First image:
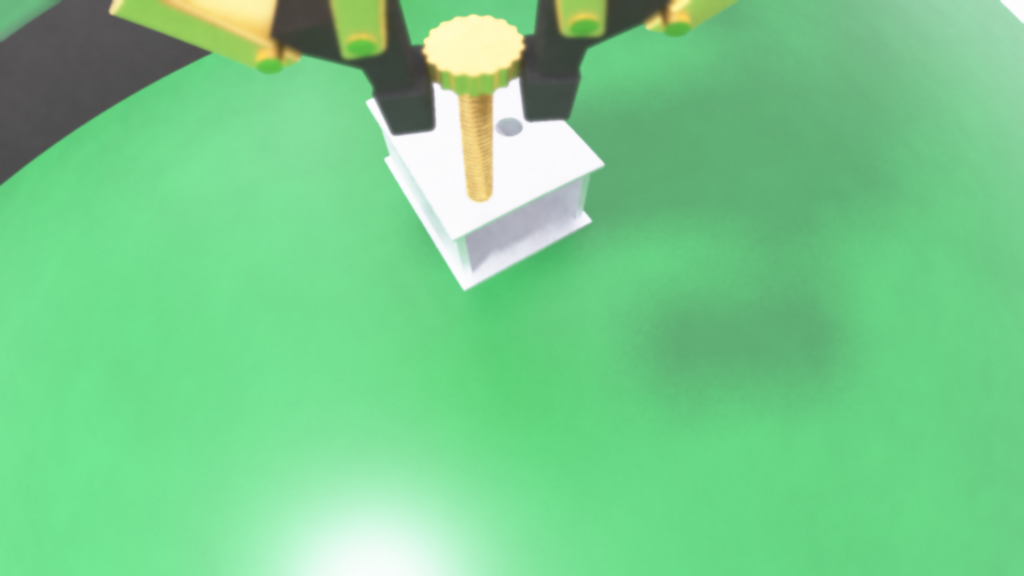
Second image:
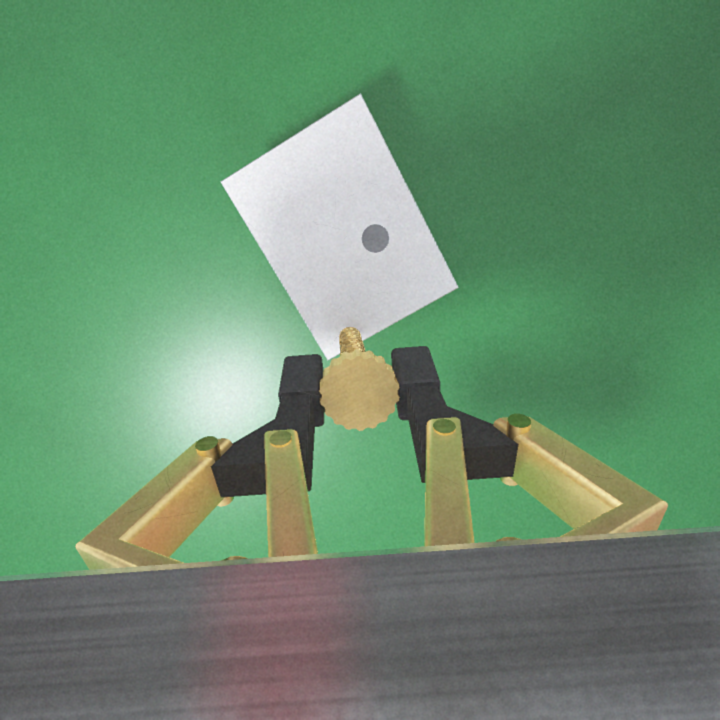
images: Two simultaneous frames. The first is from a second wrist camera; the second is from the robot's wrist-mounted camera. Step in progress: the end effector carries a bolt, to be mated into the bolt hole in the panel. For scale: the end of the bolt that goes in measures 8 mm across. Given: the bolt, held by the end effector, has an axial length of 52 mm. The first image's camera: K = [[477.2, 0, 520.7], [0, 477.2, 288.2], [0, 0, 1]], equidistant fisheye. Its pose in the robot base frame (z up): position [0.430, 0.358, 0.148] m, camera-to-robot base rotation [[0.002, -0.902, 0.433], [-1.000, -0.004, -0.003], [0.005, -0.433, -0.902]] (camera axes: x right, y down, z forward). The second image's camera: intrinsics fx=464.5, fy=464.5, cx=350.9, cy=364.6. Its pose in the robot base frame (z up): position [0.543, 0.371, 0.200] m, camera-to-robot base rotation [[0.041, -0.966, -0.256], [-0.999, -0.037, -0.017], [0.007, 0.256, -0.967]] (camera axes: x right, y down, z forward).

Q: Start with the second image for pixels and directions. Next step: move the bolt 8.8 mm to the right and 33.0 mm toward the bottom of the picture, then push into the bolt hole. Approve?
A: Not yet. That move goes the wrong way. Tilt the bolt's tail end 2.3 deg to the left and 3.7 deg toward the top of the picture, pivoting on its tip. Move the bolt 8.8 mm to the right and 33.0 mm toward the top of the picture. Then guide it straight in.
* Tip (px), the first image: (479, 192)
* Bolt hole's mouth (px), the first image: (509, 126)
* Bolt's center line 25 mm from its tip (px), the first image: (476, 133)
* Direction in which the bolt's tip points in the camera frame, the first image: [-0.05, 0.38, 0.93]
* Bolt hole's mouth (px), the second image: (375, 238)
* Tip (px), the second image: (349, 337)
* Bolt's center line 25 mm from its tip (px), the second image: (353, 359)
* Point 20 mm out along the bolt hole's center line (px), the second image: (379, 238)
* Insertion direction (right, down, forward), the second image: [-0.01, -0.26, 0.97]
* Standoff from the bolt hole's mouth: 7.6 mm
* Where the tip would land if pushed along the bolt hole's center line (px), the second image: (349, 333)
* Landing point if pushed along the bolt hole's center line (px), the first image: (481, 208)
